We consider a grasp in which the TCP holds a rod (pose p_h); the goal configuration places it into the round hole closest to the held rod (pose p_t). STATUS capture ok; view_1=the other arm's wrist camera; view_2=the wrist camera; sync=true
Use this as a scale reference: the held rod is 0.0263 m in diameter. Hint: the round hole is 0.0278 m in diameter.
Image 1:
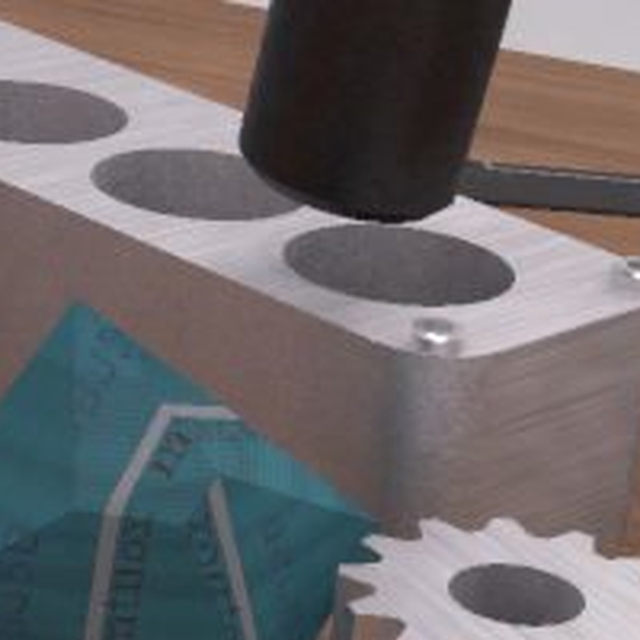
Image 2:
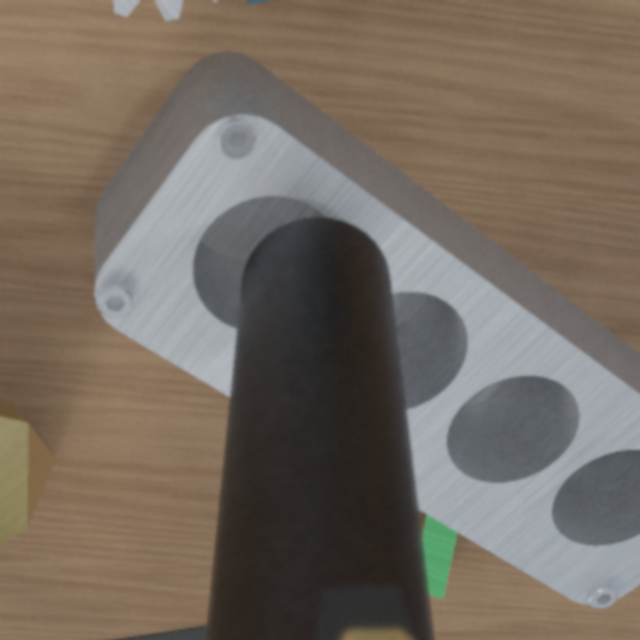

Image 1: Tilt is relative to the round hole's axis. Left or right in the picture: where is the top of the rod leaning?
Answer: Right

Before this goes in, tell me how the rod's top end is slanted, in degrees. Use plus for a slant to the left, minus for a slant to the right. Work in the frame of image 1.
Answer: -8°

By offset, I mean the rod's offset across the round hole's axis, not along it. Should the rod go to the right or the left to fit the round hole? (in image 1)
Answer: It should go to the right.

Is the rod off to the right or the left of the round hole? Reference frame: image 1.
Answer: It's off to the left.

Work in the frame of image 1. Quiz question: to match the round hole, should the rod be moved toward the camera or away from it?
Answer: Away from it

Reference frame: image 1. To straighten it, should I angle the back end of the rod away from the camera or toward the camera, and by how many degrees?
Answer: Away from the camera, 2 degrees

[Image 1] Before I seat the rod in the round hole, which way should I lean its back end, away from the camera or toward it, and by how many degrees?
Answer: Away from the camera, by 2 degrees.
